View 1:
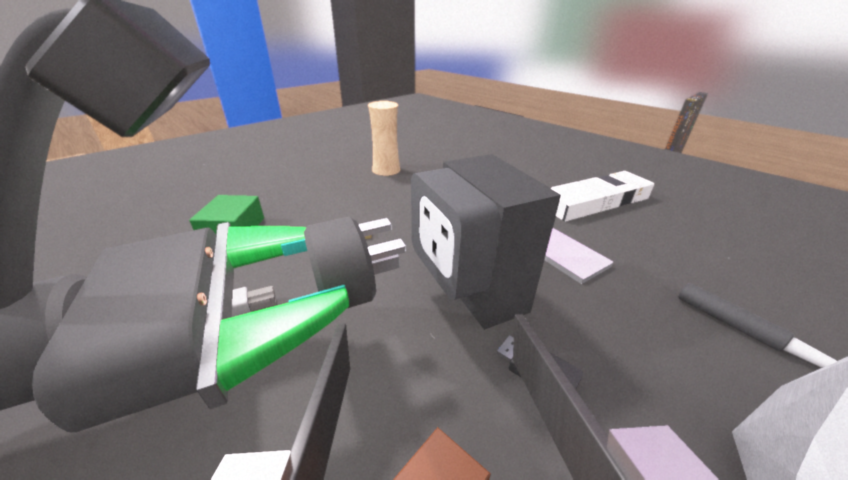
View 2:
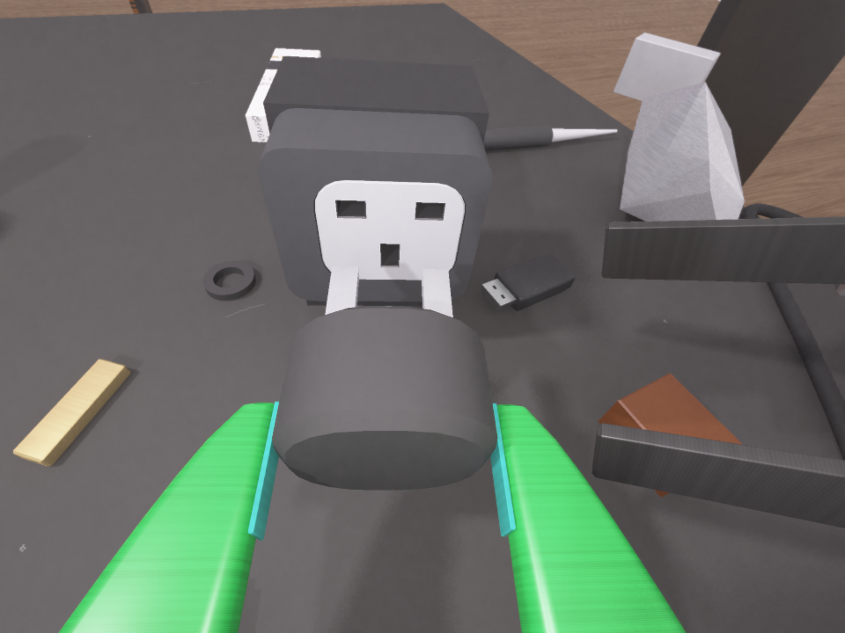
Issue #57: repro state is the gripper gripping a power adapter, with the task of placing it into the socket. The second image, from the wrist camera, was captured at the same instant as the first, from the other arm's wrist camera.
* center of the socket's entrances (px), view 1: [434, 236]
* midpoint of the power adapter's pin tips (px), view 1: [397, 248]
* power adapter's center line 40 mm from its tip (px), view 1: [322, 268]
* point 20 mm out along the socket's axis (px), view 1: [401, 245]
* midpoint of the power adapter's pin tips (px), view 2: [390, 296]
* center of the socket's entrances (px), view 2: [390, 237]
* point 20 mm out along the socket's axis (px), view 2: [391, 285]
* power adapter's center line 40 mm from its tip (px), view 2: [386, 443]
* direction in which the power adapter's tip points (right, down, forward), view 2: [-0.02, -0.79, 0.61]
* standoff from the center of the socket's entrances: 22 mm
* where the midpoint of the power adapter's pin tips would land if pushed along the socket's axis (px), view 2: [389, 242]
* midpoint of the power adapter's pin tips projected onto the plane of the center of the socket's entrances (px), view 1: [434, 239]
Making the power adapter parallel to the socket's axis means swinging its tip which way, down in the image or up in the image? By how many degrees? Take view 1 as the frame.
down, 1°
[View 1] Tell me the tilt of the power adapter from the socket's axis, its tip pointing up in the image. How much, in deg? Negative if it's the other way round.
1
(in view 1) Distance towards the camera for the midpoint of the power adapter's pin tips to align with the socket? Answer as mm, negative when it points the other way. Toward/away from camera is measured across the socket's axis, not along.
1
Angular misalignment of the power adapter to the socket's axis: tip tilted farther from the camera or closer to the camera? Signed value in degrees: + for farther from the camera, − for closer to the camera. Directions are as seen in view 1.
-2
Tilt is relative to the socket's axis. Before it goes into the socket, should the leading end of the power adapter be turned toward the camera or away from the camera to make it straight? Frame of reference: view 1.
away
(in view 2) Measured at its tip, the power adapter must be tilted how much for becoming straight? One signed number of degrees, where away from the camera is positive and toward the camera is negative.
+2°
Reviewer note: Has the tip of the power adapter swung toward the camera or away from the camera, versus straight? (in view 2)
The tip has swung 2° toward the camera.
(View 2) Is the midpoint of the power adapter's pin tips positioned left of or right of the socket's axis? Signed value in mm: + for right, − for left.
0
